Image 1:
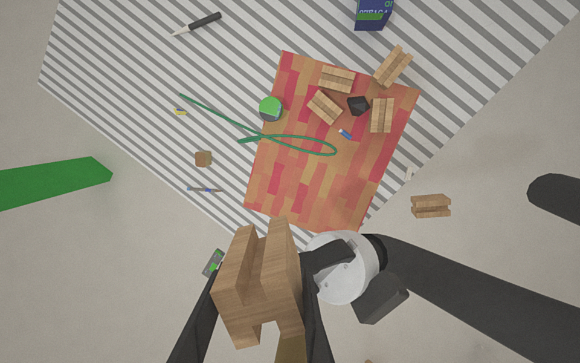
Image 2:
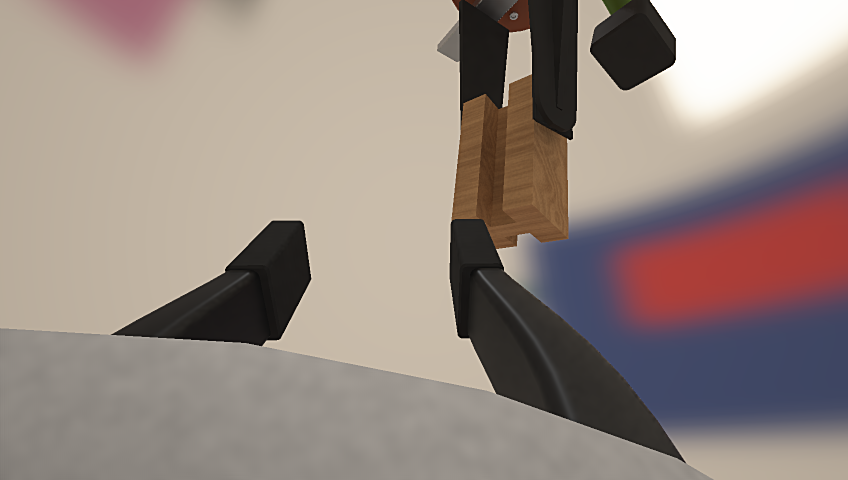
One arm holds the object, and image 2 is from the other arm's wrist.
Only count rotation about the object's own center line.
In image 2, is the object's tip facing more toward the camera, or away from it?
Toward

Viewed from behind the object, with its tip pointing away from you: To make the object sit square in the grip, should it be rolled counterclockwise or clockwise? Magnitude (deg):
Clockwise, 19 degrees

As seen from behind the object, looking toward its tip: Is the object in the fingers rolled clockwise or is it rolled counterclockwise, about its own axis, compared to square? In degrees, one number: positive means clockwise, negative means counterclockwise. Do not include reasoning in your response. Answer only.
-19
